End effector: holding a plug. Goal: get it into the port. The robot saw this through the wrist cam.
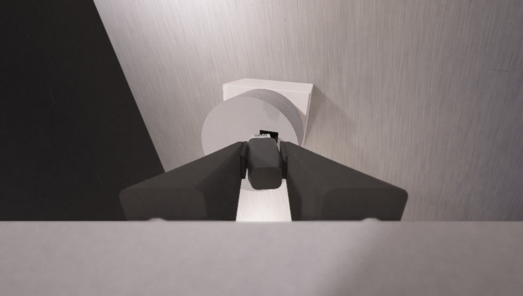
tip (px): [260, 139]
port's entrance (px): [268, 136]
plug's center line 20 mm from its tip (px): [262, 152]
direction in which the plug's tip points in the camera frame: [-0.07, -0.42, 0.91]
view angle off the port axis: 25°
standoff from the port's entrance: 7.8 mm
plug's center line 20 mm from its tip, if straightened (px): [250, 152]
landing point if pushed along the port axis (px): [263, 134]

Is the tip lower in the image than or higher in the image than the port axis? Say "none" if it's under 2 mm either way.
none

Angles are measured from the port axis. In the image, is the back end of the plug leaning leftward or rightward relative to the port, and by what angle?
Rightward, 19°

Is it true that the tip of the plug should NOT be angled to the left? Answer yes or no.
yes

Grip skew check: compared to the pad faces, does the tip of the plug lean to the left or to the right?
left
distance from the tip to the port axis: 3.6 mm
